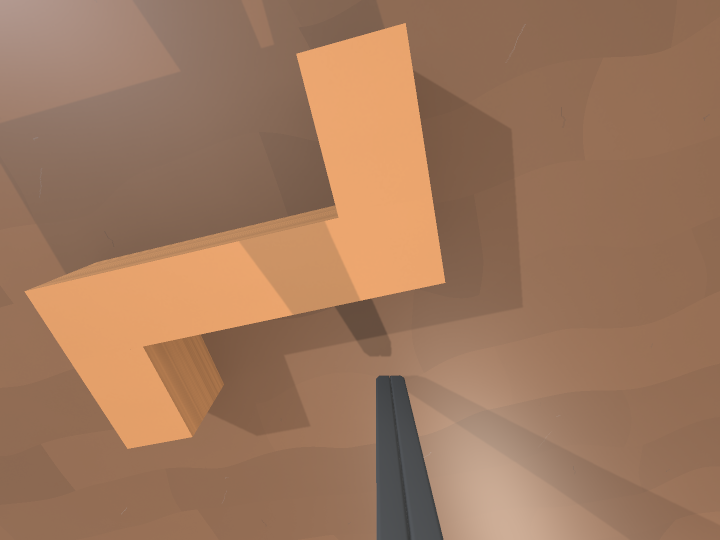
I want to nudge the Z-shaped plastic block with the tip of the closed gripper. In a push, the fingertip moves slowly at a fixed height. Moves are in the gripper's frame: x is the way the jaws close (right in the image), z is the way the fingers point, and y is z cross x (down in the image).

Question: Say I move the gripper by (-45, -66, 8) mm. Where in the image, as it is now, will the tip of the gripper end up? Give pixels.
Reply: (252, 210)

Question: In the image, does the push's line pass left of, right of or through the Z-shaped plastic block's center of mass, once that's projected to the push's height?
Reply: Right of it

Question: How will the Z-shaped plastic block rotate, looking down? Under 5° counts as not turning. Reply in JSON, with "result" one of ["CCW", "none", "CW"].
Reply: {"result": "CCW"}
